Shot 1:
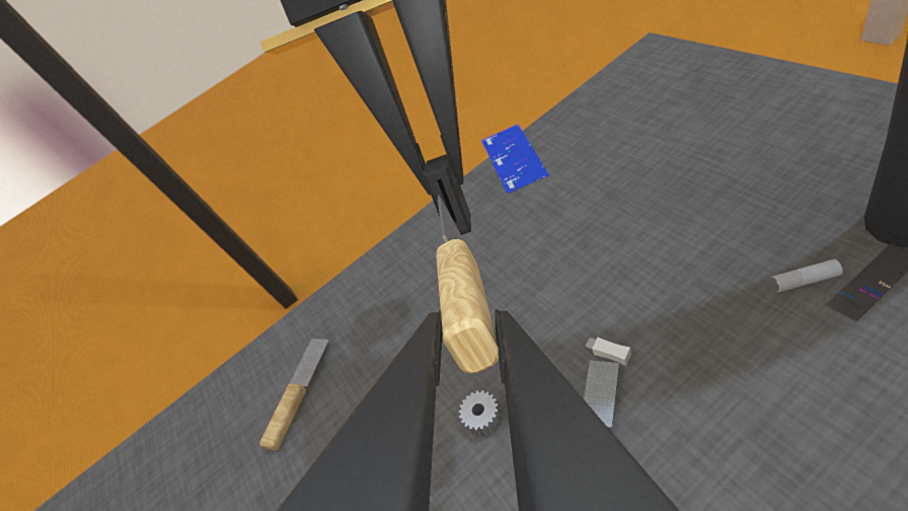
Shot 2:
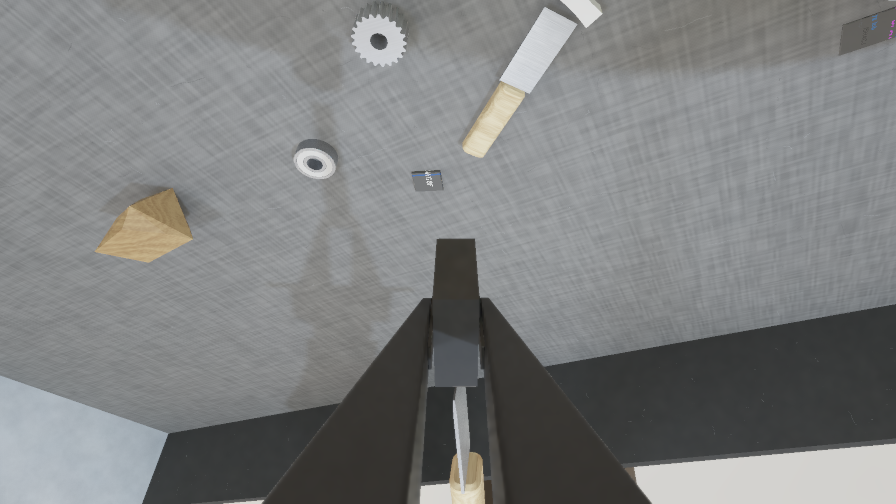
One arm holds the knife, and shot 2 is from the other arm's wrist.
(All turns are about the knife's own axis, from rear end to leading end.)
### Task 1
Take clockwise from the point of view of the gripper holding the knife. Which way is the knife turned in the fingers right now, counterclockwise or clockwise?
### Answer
counterclockwise

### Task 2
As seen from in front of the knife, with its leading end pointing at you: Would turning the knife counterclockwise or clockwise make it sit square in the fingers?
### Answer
counterclockwise
